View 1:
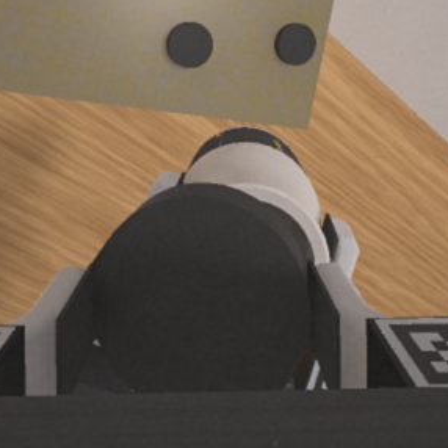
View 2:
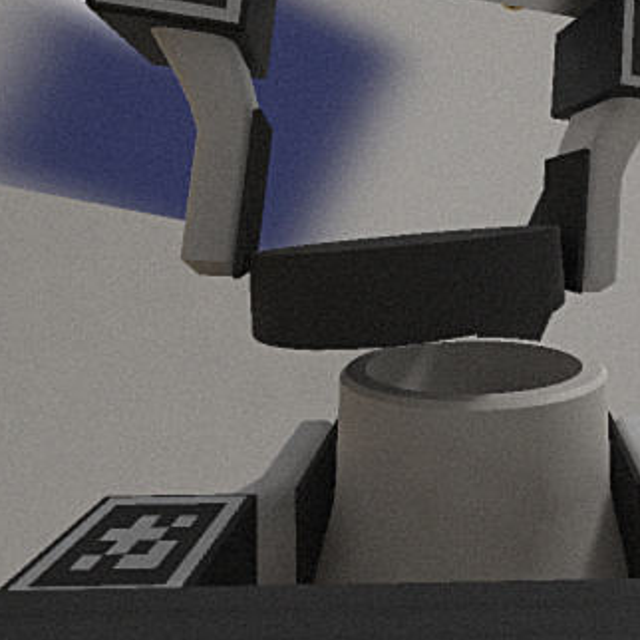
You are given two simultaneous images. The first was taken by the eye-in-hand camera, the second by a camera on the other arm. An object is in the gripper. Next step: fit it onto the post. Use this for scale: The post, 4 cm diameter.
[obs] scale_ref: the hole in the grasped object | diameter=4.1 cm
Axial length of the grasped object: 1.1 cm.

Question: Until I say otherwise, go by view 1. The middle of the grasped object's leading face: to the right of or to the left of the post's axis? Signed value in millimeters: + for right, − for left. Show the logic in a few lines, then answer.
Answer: Leading end at (205, 281), post at (246, 266)
Gap along the axis ≈ 8.0 mm
Pushed straight on, it lands at (208, 266)
Its miss has a component of 38.3 px left
Scale that way ≈ 4.14 px/mm
Offset = 38.3 / 4.14 = 9.3 mm
Answer: -9.3
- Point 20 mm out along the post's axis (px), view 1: (247, 311)
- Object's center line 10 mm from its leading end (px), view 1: (197, 305)
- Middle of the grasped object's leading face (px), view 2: (415, 312)
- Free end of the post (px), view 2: (475, 362)
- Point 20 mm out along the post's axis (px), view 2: (475, 231)
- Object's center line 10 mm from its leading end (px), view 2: (410, 245)
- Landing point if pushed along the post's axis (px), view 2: (414, 366)
